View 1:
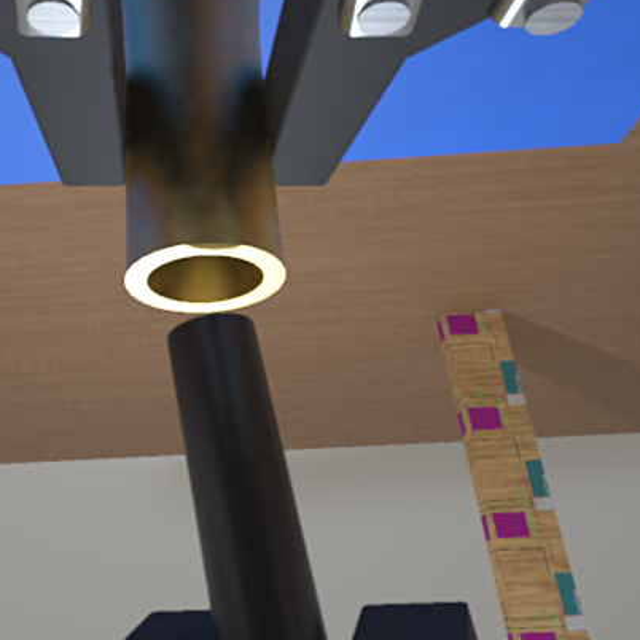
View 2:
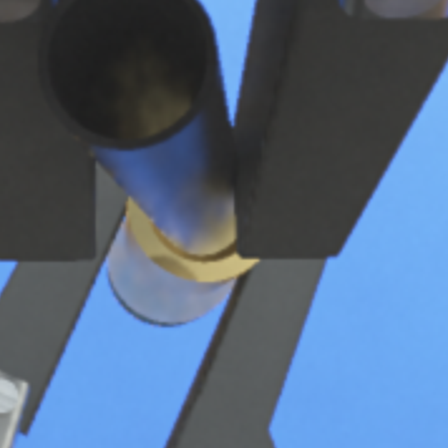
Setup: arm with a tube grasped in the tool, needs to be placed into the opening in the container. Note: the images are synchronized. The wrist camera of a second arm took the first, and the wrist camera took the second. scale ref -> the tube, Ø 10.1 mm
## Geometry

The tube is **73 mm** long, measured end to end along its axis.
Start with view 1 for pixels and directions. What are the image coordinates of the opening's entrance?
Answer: (204, 280)
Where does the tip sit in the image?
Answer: (210, 333)
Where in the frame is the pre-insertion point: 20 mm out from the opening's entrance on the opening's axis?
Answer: (214, 448)
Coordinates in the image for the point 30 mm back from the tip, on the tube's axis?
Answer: (268, 628)
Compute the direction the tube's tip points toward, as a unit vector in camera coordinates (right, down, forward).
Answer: [-0.14, -0.84, 0.52]
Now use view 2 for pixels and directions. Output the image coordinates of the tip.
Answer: (202, 211)
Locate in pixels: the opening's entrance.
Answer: (205, 204)
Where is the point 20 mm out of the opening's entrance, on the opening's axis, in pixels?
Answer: (221, 178)
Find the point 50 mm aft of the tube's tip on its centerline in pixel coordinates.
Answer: (163, 134)
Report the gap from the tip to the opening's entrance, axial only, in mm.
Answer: 7.6 mm
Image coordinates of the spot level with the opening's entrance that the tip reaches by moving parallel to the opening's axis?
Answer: (196, 220)
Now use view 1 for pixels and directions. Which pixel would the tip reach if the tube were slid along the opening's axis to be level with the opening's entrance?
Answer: (207, 272)
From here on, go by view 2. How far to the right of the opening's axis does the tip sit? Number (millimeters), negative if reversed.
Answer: -1.0
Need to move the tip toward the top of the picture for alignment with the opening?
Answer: Yes
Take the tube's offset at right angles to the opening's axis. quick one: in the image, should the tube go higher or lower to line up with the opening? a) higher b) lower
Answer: a
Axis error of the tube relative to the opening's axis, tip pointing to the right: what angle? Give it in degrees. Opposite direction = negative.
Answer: 8
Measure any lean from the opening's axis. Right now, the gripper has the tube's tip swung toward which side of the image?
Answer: Right
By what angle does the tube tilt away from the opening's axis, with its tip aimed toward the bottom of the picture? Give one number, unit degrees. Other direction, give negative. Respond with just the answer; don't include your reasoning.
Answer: -1
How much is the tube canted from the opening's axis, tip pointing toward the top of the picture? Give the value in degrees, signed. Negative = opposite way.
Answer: 1
